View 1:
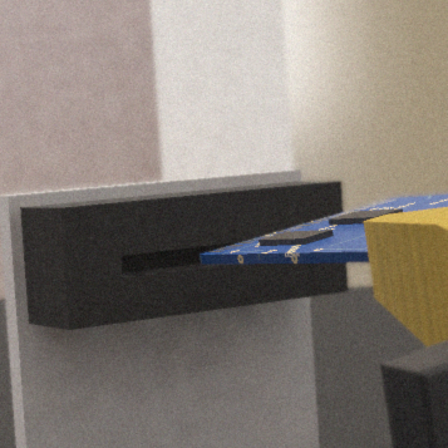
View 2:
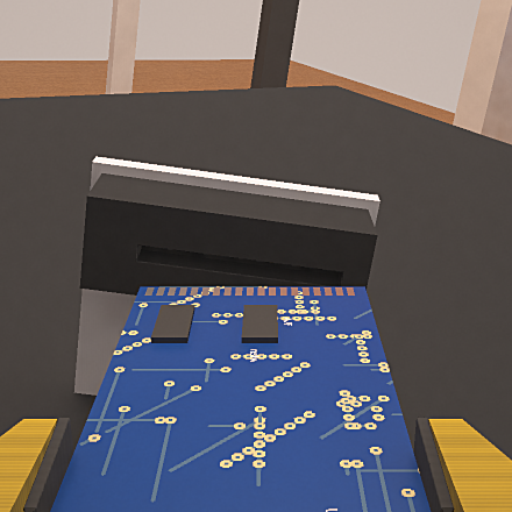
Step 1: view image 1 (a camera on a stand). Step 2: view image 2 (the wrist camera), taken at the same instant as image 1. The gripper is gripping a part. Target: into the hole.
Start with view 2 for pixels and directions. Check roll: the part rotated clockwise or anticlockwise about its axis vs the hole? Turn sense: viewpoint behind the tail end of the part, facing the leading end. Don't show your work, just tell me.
anticlockwise
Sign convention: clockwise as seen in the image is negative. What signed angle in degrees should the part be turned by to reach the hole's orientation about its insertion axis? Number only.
-8
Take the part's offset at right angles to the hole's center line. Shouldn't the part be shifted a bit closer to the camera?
No
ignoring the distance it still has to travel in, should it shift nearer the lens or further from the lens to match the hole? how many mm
further from the lens, 4.3 mm
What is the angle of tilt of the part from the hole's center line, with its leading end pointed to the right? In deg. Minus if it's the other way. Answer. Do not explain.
1
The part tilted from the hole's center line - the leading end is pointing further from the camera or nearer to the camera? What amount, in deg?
further, 3°
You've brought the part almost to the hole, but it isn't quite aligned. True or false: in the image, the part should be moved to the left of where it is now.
True
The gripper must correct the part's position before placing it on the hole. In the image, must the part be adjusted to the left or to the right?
To the left
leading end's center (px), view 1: [299, 229]
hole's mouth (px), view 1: [225, 254]
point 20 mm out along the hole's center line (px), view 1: [293, 258]
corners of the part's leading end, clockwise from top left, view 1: [199, 254], [391, 197], [393, 206], [201, 264]
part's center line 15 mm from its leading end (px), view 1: [355, 227]
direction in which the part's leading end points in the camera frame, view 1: [-0.45, 0.04, 0.89]
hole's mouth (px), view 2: [240, 266]
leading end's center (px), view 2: [252, 290]
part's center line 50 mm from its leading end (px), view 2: [243, 461]
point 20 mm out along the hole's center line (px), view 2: [236, 313]
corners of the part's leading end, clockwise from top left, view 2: [141, 286], [363, 286], [363, 294], [141, 294]
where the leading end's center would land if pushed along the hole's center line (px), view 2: [254, 248]
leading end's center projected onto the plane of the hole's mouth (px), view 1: [234, 227]
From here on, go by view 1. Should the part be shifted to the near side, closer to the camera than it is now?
Yes
